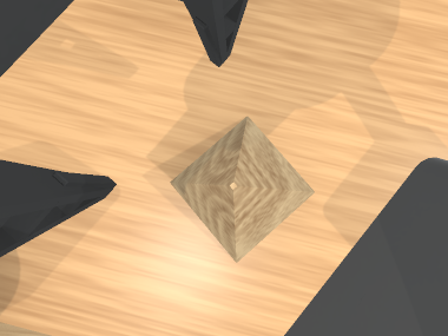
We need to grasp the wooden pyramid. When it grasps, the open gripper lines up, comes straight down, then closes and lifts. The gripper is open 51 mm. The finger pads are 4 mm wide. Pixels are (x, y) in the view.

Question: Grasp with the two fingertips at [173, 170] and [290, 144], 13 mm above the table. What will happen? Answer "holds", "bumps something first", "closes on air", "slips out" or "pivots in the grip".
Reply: slips out
